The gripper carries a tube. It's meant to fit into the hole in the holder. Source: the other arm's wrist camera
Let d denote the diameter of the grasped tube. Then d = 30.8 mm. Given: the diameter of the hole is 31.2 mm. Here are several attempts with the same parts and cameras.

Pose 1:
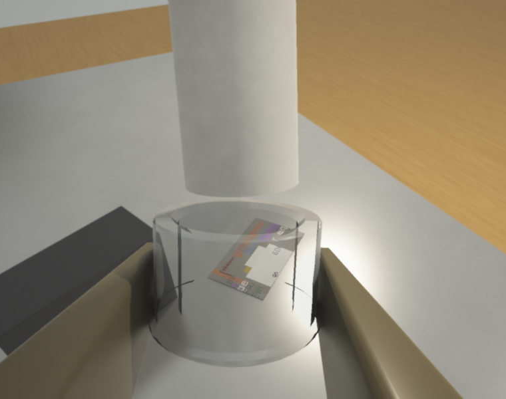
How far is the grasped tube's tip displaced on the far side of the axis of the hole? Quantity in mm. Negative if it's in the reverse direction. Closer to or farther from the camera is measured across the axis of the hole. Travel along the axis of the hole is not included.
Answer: 6.7
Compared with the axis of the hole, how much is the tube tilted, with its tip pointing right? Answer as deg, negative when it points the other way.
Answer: 4
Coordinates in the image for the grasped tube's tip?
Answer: (242, 183)
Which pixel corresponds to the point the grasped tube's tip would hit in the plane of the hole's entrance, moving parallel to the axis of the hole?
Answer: (241, 209)
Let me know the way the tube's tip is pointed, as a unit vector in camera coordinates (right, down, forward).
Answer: [0.03, 0.97, 0.26]

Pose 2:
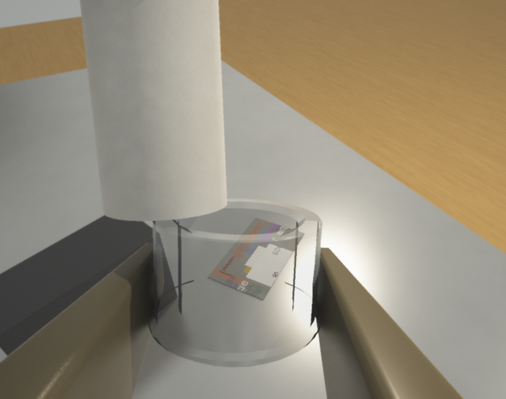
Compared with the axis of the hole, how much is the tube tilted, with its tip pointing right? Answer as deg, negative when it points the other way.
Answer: 3
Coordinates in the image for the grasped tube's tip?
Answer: (167, 205)
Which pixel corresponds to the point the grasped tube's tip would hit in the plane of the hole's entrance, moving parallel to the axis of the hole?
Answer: (167, 212)
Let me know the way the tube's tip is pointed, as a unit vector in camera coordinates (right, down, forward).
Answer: [0.02, 0.98, 0.20]

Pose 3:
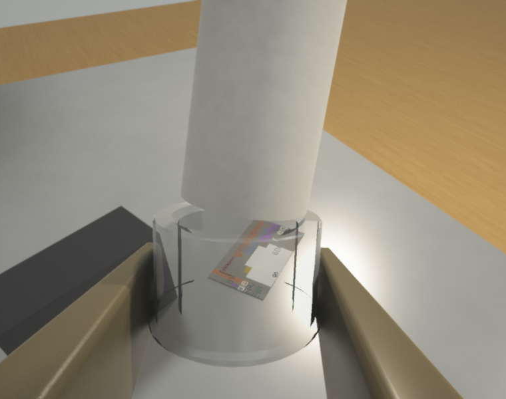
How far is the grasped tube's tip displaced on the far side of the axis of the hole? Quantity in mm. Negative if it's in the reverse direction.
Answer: -5.4
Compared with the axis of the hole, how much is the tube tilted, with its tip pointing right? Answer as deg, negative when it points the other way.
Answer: -7
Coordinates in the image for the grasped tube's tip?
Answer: (244, 200)
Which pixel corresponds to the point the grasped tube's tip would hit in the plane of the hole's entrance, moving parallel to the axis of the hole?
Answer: (244, 220)
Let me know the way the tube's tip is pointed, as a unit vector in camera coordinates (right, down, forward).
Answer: [-0.16, 0.96, 0.23]

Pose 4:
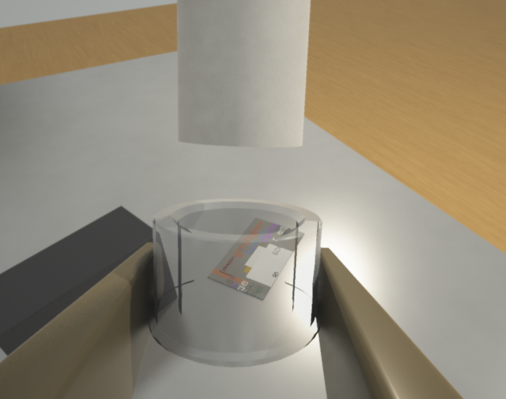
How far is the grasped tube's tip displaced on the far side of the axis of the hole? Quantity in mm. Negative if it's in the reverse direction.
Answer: 0.0
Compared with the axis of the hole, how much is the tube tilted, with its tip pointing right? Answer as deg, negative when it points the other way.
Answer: 0
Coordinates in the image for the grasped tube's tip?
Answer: (241, 142)
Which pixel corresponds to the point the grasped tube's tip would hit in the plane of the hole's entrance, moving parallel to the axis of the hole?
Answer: (239, 215)
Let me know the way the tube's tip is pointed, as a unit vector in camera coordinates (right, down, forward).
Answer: [-0.04, 0.98, 0.20]

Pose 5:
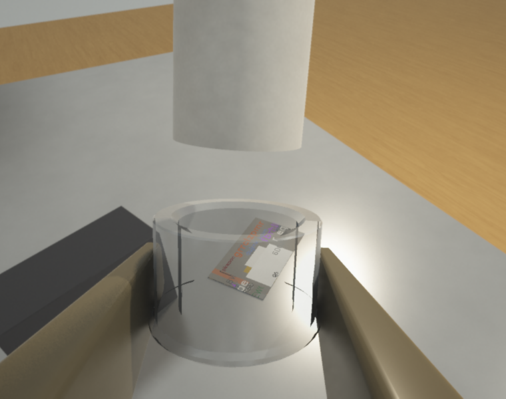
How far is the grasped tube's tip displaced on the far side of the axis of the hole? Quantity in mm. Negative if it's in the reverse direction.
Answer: -3.2
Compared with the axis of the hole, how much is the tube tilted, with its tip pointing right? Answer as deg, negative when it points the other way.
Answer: -1
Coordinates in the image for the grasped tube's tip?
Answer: (238, 141)
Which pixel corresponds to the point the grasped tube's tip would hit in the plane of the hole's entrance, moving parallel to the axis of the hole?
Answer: (236, 218)
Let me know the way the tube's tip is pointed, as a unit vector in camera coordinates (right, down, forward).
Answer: [-0.07, 0.96, 0.26]

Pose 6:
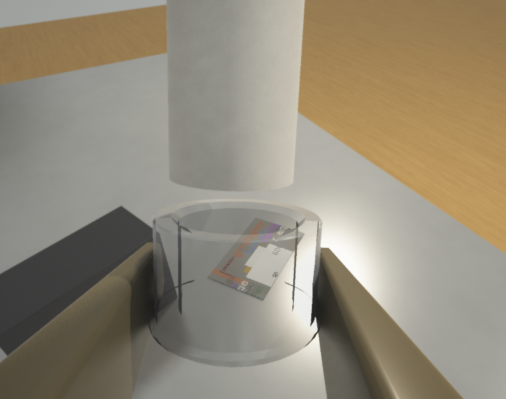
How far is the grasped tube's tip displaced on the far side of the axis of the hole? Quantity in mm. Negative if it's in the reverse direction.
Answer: -1.5
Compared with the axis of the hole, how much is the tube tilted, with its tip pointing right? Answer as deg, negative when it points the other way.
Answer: 0
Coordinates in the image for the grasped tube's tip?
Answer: (232, 178)
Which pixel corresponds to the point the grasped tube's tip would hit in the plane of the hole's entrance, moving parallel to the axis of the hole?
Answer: (231, 216)
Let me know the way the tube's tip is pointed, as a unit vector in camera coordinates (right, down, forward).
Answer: [-0.05, 0.97, 0.23]

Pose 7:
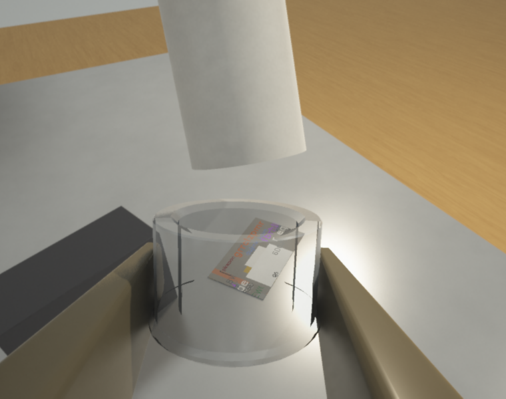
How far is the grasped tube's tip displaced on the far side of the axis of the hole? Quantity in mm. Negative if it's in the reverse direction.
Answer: 5.4
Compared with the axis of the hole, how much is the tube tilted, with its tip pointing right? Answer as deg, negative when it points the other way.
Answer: 11
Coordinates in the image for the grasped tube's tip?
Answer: (249, 158)
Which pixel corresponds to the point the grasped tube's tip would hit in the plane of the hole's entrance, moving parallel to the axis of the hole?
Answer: (247, 210)
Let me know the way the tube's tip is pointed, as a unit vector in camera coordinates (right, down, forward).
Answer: [0.16, 0.97, 0.20]
